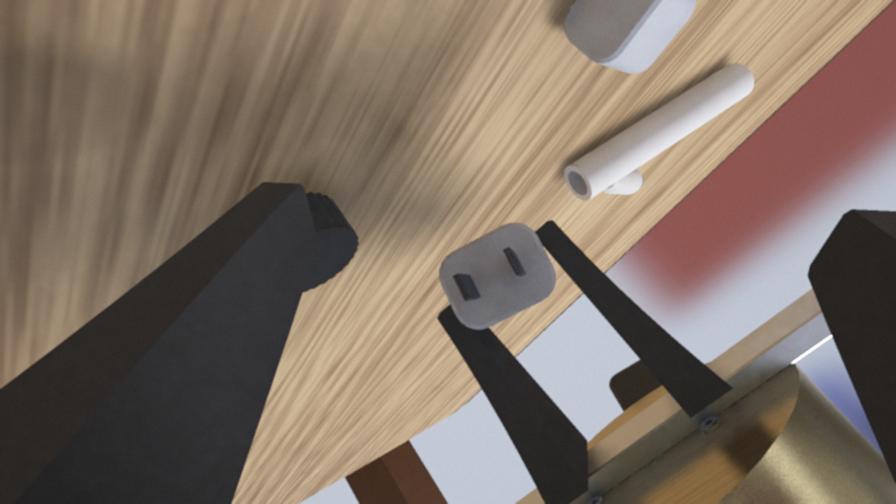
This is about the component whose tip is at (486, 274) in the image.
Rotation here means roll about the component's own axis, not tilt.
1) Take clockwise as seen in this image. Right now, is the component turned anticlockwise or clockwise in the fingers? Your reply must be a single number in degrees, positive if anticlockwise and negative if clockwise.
-13
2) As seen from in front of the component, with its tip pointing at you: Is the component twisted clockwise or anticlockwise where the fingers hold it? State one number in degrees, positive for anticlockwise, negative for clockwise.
-13
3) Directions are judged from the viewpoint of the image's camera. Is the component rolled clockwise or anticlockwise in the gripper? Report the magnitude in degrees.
clockwise, 13°
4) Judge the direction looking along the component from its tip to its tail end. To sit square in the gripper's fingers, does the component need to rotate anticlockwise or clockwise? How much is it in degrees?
anticlockwise, 13°
